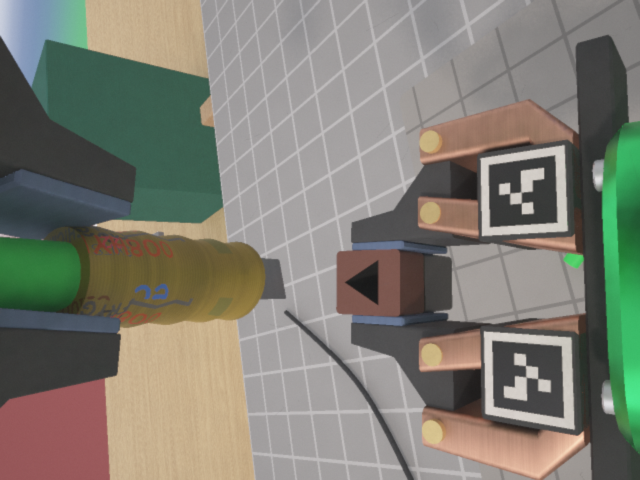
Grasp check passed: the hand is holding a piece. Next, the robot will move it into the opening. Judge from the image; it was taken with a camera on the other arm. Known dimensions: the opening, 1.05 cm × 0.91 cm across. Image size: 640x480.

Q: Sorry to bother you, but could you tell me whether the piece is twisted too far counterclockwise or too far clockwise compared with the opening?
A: Counterclockwise
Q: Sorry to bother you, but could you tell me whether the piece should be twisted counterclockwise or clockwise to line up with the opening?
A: Clockwise
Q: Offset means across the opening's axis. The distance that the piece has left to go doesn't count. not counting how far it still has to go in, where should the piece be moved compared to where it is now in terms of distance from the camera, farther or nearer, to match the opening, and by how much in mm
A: nearer, 12.3 mm
